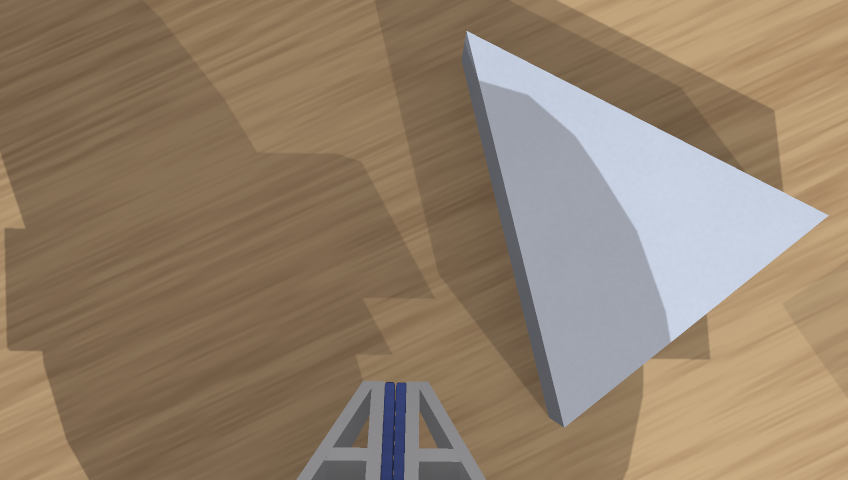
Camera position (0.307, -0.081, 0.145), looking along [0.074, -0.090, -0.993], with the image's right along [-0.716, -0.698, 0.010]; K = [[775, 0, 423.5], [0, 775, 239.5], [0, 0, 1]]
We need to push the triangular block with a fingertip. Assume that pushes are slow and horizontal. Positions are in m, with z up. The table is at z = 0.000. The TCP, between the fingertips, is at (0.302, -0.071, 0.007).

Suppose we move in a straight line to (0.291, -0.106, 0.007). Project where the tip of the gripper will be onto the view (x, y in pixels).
(577, 291)

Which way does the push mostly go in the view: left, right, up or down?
right

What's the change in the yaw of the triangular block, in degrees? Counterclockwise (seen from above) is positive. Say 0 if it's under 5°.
24
